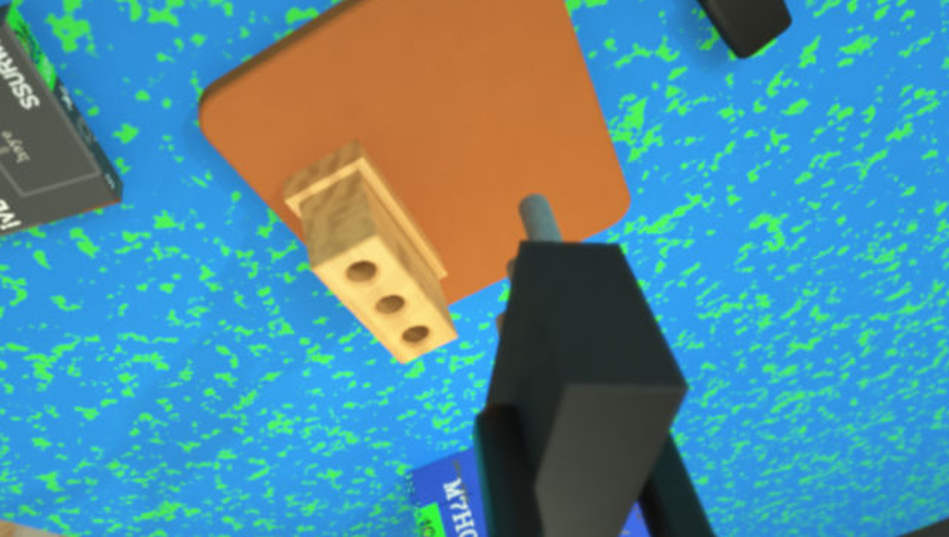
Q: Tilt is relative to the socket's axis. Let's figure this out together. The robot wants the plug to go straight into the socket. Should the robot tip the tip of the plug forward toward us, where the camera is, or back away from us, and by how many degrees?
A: Forward toward us, 11 degrees.
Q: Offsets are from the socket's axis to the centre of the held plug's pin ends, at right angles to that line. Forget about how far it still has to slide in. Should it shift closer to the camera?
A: No
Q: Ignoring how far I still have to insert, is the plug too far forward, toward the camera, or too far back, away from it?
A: It's too far forward.
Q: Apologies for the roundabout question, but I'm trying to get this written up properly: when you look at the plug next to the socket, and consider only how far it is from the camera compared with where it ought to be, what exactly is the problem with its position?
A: It's too close to the camera
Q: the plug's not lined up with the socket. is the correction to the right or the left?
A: to the left
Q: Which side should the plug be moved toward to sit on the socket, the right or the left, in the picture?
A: left
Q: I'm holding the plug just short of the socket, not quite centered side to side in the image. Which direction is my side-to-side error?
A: Rightward.
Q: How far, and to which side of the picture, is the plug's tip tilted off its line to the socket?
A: 7° to the right
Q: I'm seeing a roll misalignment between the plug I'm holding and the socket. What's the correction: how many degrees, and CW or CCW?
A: 31° CCW
